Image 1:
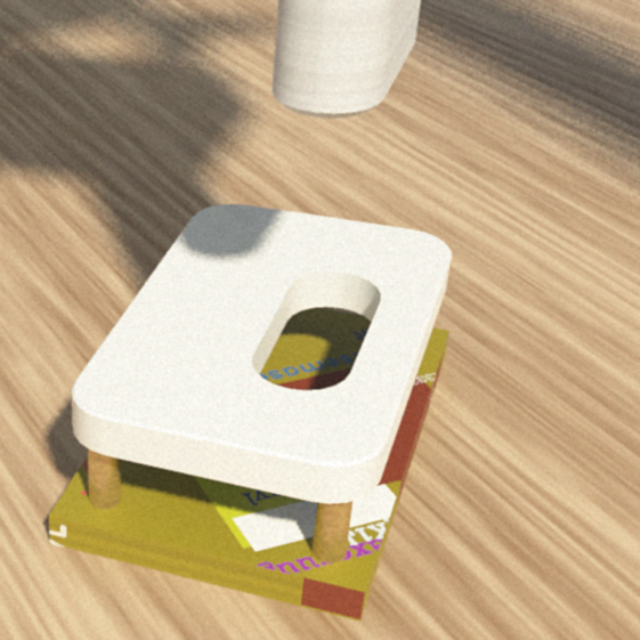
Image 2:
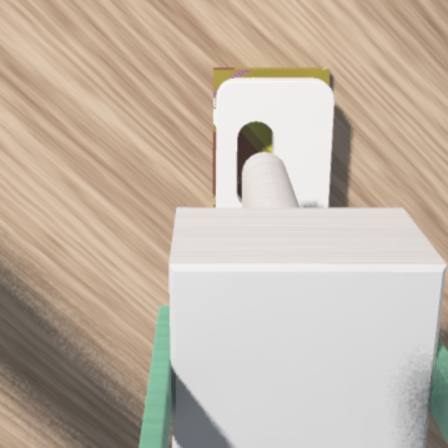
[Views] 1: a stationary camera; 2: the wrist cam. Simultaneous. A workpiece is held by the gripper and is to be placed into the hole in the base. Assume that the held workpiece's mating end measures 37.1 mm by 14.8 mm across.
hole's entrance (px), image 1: [318, 326]
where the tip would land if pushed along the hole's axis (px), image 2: [255, 166]
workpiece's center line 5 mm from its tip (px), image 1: [349, 36]
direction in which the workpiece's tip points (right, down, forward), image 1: [0.03, 0.81, 0.59]
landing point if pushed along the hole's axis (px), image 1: [318, 326]
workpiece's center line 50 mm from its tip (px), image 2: [277, 270]
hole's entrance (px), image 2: [255, 165]
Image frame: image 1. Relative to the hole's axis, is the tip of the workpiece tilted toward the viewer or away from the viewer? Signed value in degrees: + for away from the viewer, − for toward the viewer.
0
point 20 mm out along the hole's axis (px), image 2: [258, 182]
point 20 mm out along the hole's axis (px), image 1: [330, 212]
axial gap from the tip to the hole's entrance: 4.1 cm
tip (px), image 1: [345, 72]
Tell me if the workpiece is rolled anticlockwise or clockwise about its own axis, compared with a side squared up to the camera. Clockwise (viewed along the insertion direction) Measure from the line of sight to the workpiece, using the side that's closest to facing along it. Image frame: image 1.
clockwise
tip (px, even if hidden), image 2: [263, 202]
